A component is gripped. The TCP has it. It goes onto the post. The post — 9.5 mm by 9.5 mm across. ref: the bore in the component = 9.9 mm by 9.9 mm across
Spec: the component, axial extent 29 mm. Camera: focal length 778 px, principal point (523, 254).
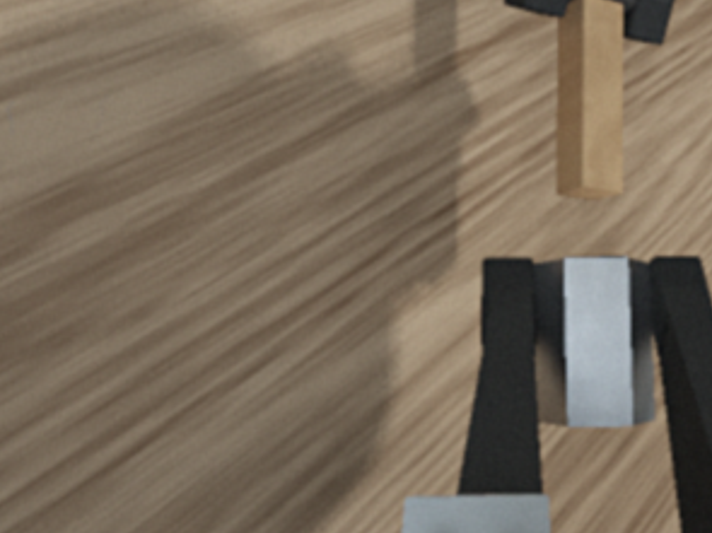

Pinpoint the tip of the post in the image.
(588, 194)

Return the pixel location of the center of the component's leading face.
(591, 261)

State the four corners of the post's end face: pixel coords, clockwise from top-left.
(554, 195), (582, 186), (623, 192), (594, 200)

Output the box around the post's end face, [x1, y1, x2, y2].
[554, 186, 623, 200]

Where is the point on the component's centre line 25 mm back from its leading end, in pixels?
(594, 399)

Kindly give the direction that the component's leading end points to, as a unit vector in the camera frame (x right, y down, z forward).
[-0.01, -0.99, 0.12]

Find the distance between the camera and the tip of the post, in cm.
15.0 cm

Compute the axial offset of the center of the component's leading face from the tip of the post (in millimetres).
13.5 mm

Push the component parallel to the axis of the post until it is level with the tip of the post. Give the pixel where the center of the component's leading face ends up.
(591, 190)

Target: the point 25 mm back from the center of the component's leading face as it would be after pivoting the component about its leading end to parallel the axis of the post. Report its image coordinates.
(590, 399)

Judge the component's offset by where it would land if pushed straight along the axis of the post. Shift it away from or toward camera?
Away

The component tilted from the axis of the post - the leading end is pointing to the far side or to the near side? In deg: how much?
near side, 1 degree
